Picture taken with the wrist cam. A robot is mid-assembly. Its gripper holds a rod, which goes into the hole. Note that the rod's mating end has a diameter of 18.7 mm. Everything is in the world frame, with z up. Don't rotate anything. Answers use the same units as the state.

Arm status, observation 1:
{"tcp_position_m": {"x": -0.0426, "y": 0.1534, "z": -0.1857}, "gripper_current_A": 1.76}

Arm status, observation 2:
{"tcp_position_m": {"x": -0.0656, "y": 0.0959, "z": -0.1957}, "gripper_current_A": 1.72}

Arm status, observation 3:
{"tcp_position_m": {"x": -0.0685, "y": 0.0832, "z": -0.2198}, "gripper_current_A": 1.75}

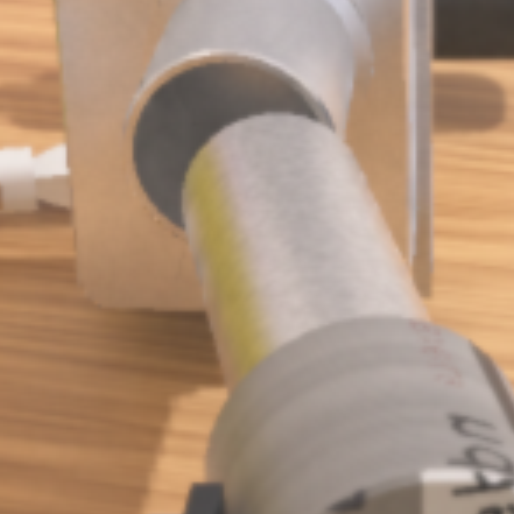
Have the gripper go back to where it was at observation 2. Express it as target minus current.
{"x": 0.0029, "y": 0.0127, "z": 0.0241}
